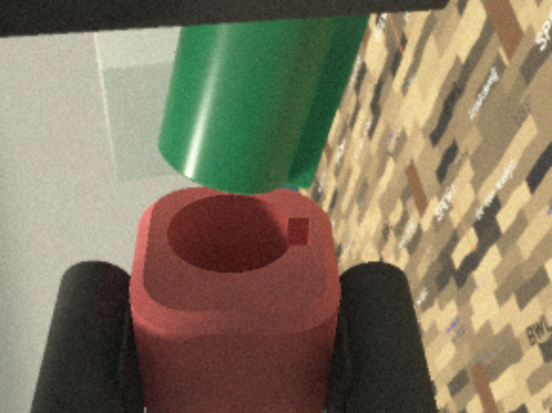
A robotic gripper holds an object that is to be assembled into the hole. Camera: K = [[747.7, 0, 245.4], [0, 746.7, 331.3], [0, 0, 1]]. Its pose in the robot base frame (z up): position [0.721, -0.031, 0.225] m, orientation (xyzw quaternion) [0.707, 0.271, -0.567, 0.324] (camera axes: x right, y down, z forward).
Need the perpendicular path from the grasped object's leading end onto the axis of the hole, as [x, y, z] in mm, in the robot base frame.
[-8.9, -0.7, -2.5]

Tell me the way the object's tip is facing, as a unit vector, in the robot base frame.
[0.13, -0.95, 0.27]

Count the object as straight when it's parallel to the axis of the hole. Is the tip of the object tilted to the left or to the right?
The tip is tilted to the left.

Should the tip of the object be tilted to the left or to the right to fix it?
The tip should be tilted to the right.

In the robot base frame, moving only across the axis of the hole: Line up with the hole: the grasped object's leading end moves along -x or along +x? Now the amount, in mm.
-x, 8.9 mm

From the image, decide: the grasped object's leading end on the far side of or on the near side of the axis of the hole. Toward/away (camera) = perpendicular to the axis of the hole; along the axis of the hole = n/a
Near side

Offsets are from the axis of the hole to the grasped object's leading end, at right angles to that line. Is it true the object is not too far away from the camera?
Yes

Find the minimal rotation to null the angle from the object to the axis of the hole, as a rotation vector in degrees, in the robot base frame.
[15, 1, -3]

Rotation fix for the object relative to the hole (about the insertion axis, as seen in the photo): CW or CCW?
CCW

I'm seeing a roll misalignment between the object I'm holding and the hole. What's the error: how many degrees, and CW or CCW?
6° CW

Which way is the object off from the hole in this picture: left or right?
left

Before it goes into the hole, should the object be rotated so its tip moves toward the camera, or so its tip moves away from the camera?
It should be rotated so its tip moves away from the camera.

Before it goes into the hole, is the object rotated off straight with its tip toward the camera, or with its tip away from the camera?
It's rotated with its tip toward the camera.
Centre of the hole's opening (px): (230, 231)
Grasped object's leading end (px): (223, 161)
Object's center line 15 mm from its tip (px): (257, 33)
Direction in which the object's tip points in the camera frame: [-0.25, 0.75, 0.61]
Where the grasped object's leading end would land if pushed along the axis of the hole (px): (224, 274)
